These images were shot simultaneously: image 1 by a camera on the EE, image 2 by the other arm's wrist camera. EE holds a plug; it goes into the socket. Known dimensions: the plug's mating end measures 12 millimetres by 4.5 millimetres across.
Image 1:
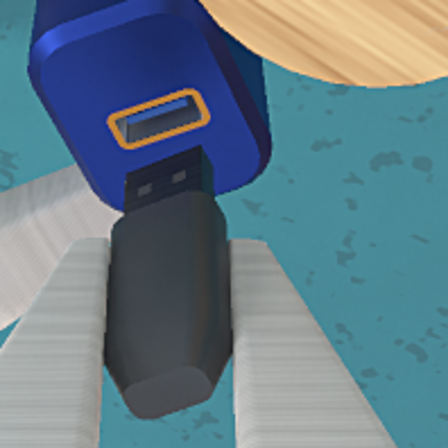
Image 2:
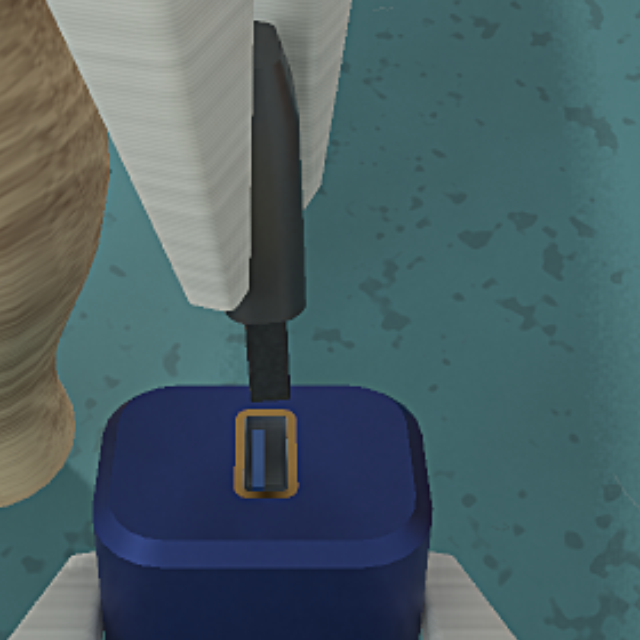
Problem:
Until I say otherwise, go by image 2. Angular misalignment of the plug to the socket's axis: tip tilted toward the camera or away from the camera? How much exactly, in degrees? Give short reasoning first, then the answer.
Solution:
Tip at [267, 367]
30 mm back along its center line: [253, 142]
If it were straight, that would be at [268, 143]
The difference has a component of 1.0 px away from the camera
At about 5.1 px/mm, that's 1.0 / 5.1 = 0.2 mm
Its tail end leans asin(0.2 / 30) = 0° that way
Answer: 0°

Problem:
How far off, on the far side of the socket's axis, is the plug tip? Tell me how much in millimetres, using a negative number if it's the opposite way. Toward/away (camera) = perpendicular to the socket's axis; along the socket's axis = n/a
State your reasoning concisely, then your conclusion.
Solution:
Image 2: tip at [267, 367], socket at [266, 452]
Image 1: tip at [169, 169], socket at [158, 119]
Let g be the gap along the axis, d the offset away from image 2's camera, and s the offset to the right in image 2
s ≈ 0.2 mm
In image 2 it looks 9.6 mm out along the axis: 0.71 g + 0.7 d = 9.6
In image 1 it looks 1.5 mm across the axis (right is positive): 0.92 d + 0.38 s = 1.5
Solving: g = 12.0 mm, d = 1.5 mm
Answer: 1.5

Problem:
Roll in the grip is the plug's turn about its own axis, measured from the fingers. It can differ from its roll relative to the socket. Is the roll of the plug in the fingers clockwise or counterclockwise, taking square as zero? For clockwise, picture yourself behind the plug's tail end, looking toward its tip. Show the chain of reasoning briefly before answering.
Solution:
Across its tip, its midline runs from [248, 369] to [287, 366]
Square in the fingers, that would run from [249, 363] to [285, 371]
So it's rolled about 26° counterclockwise
Answer: counterclockwise

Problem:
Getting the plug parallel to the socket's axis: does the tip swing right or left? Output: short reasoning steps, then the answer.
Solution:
Tip at [267, 367]
30 mm back along its center line: [253, 142]
If it were straight, that would be at [268, 143]
The difference has a component of 14.8 px left
At about 9.83 px/mm, that's 14.8 / 9.83 = 1.5 mm
Its tail end leans asin(1.5 / 30) = 3° that way, so its tip points right
Answer: left

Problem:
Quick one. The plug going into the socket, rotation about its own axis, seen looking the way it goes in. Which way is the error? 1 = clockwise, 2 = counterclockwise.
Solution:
2
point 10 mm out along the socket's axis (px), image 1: [158, 162]
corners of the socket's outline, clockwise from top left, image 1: [113, 119], [191, 93], [204, 118], [127, 144]
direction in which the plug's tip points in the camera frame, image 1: [0.01, -0.45, 0.90]
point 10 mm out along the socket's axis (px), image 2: [266, 389]
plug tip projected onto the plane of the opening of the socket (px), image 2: [267, 443]
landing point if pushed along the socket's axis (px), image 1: [168, 116]

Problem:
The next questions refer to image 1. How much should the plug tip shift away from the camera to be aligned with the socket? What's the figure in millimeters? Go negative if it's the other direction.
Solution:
0.4

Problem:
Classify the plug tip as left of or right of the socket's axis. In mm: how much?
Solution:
right, 1.5 mm

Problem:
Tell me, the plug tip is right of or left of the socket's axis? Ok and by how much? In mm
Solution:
right, 1.5 mm
